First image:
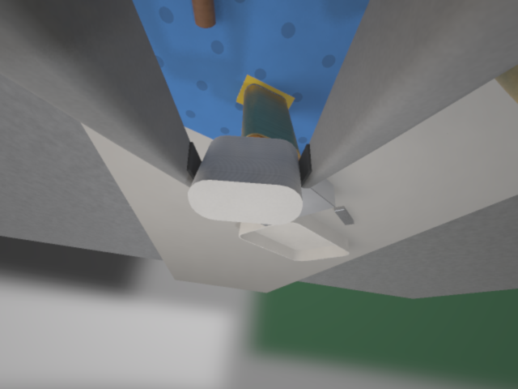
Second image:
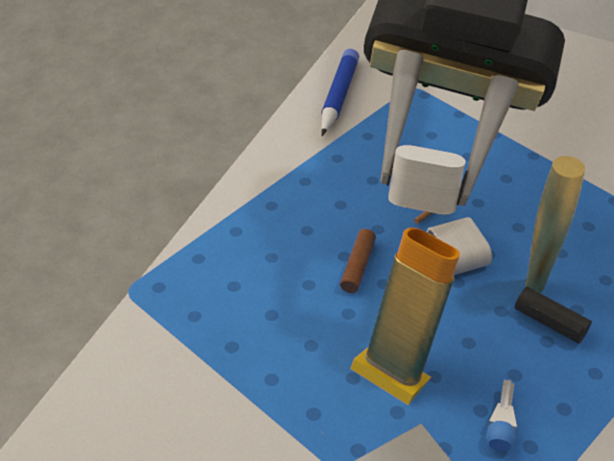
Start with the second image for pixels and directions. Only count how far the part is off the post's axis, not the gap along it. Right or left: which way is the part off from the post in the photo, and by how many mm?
Left, 12 mm
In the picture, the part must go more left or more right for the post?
More right
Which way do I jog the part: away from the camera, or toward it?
toward
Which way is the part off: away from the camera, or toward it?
away
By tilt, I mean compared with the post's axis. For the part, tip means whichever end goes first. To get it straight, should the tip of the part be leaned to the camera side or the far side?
Lean it 2° to the far side.
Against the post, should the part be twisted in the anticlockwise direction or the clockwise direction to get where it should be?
clockwise
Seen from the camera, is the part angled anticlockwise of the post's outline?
Yes
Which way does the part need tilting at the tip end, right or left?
Left
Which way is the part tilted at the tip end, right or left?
Right
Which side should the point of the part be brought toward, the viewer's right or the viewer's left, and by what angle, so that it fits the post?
The viewer's left, 6°
